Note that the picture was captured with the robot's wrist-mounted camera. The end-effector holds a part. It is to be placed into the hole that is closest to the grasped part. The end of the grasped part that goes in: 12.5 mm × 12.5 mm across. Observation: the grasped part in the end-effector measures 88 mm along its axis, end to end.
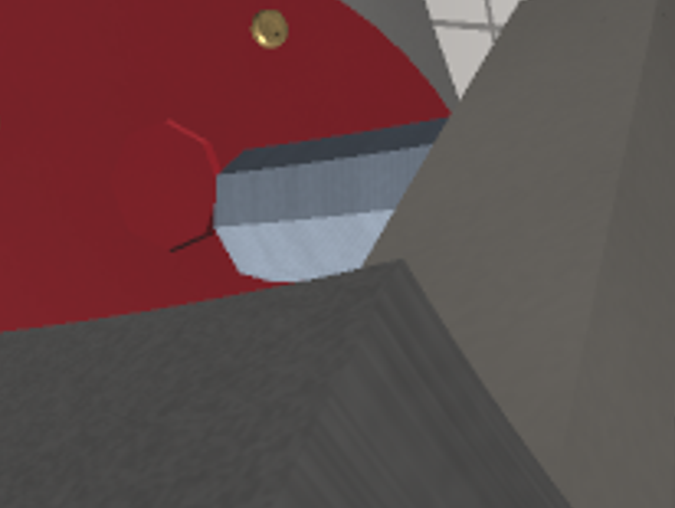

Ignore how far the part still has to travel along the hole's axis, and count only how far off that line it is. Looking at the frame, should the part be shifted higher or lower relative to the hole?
Higher
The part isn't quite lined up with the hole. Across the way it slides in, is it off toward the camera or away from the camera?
away
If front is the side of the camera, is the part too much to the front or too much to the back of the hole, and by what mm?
Too much to the back, 4.0 mm.
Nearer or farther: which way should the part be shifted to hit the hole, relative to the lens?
Nearer
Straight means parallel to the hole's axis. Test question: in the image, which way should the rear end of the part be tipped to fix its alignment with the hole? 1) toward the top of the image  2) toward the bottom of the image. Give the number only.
2
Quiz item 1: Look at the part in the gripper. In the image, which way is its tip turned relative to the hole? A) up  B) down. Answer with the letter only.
B
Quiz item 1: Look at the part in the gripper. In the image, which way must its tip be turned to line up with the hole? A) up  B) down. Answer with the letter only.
A
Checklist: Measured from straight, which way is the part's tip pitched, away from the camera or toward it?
The tip is pitched 19.2° toward the camera.
